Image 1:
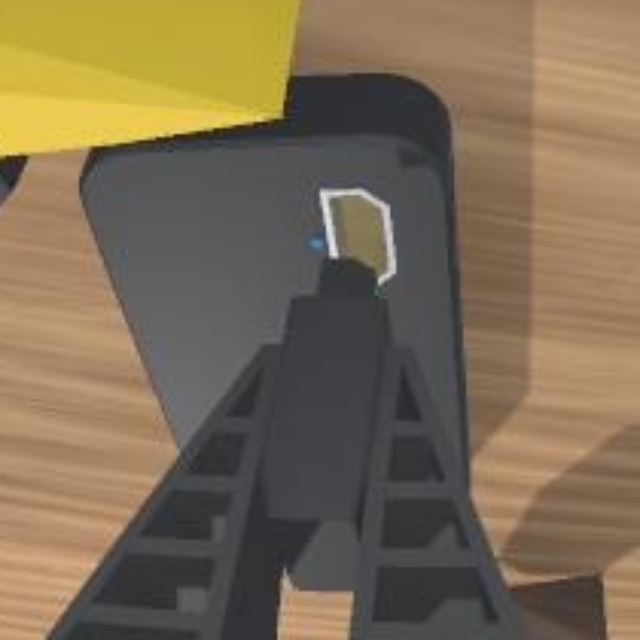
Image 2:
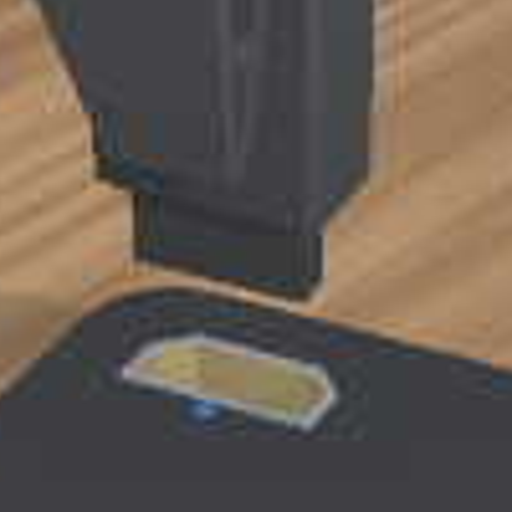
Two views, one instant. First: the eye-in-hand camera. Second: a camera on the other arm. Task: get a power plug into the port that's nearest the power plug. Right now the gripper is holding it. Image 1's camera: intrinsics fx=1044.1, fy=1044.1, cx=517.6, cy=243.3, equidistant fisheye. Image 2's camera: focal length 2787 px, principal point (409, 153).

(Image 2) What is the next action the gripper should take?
It's lined up and straight, so guide it straight in.
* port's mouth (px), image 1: (360, 240)
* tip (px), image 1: (356, 300)
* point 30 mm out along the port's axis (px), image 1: (345, 398)
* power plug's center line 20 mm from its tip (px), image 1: (340, 412)
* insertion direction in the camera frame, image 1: [-0.04, -0.69, 0.72]
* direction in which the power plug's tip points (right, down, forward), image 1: [0.00, -0.70, 0.72]
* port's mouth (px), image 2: (235, 376)
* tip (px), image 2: (235, 265)
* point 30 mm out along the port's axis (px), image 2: (234, 101)
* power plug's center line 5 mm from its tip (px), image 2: (234, 220)
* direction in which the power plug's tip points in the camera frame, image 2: [-0.01, 0.86, 0.51]
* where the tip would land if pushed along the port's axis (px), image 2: (235, 375)
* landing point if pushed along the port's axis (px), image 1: (362, 240)
